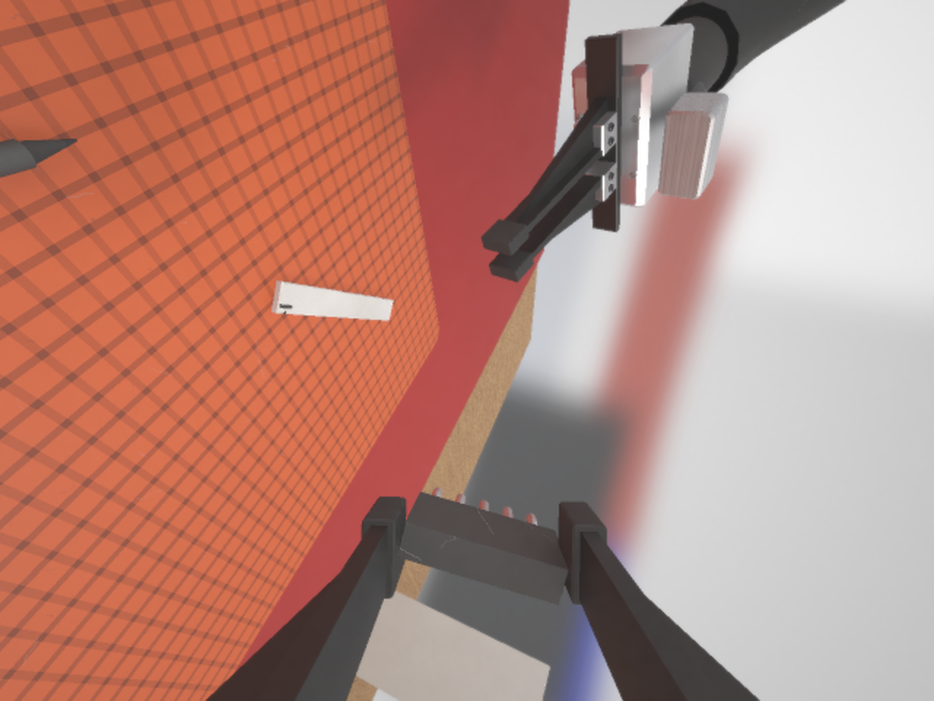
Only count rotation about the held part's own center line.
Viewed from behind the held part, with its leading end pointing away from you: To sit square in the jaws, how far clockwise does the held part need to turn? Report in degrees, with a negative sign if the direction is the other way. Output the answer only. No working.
-14
